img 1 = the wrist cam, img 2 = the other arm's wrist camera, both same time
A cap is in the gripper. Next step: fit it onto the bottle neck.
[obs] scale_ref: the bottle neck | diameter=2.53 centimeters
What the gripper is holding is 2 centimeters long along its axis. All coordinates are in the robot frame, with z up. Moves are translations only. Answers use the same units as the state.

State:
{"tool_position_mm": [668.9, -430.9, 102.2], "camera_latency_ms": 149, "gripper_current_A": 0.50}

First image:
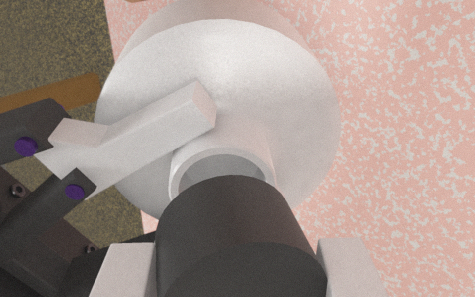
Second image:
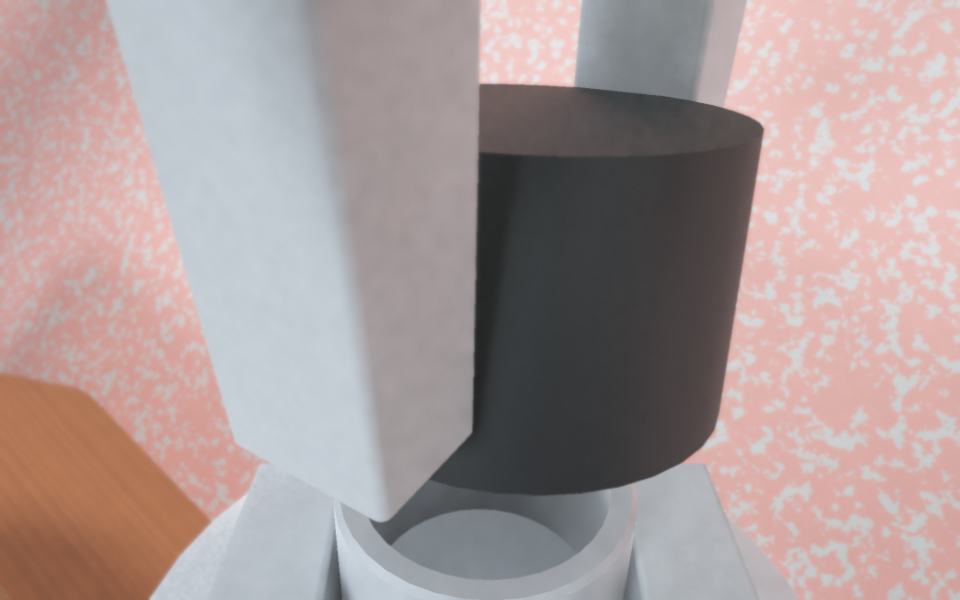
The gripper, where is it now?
[668.9, -430.9, 102.2]
